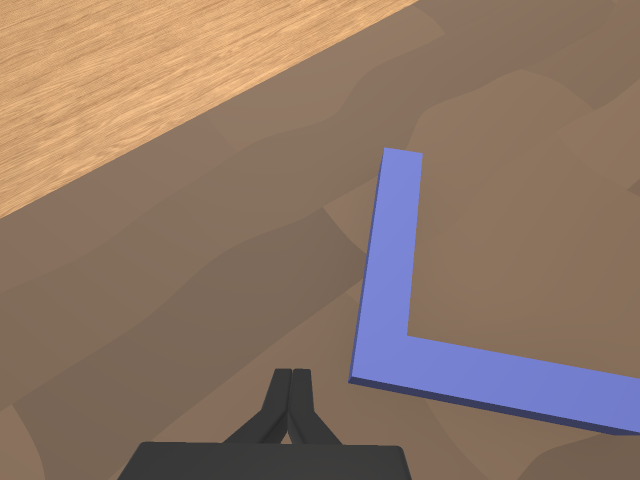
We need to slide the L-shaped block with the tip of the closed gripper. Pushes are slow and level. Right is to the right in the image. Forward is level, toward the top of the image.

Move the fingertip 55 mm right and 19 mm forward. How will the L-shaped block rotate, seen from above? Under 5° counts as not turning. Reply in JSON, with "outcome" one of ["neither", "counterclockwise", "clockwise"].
{"outcome": "counterclockwise"}

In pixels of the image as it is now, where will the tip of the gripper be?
(413, 336)

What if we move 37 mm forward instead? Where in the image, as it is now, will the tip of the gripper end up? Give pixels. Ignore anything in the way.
(295, 298)

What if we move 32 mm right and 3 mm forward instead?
(365, 372)

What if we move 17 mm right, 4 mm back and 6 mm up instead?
(333, 388)

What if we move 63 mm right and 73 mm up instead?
(507, 344)
